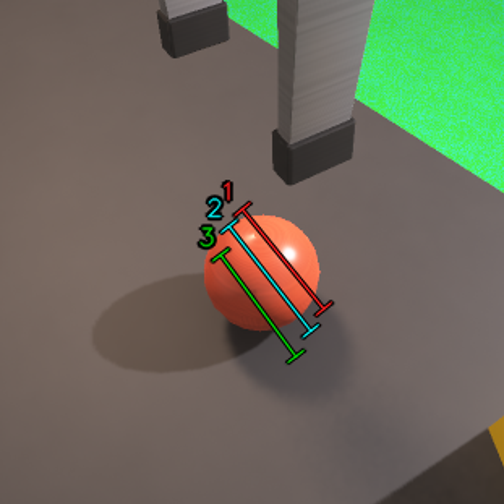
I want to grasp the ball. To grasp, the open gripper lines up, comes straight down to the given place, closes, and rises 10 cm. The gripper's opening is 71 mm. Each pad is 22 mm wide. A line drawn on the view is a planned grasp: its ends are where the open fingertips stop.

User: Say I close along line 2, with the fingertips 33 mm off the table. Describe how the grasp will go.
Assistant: It's held firmly, and lifts cleanly.
